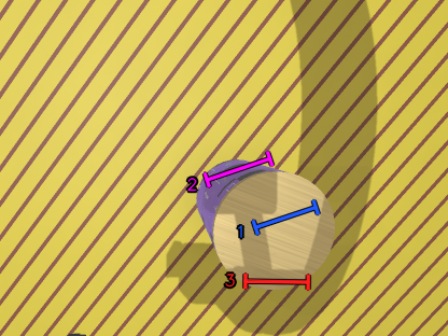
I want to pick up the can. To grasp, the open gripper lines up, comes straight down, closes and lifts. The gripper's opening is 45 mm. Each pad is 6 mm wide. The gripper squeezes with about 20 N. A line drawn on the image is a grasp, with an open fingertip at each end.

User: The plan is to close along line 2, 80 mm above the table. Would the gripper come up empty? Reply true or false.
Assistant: true
